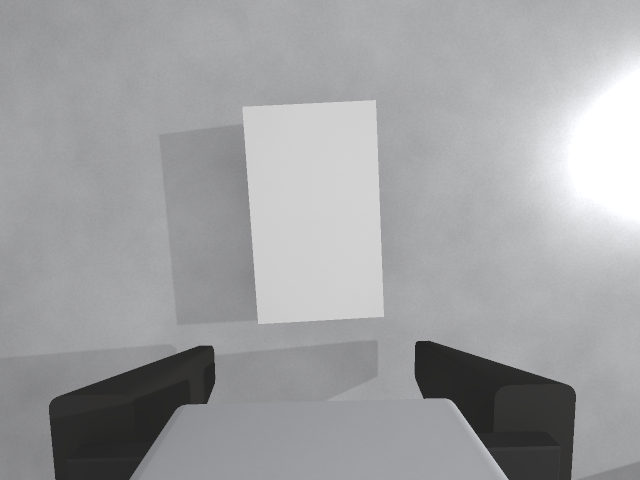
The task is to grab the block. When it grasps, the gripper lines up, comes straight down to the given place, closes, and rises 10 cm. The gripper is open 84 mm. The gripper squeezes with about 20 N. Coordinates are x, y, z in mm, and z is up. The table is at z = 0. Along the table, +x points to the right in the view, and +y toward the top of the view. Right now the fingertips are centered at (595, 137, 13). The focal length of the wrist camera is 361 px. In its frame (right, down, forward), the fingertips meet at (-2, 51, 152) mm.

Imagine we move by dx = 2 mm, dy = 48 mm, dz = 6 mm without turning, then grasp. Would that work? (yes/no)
yes
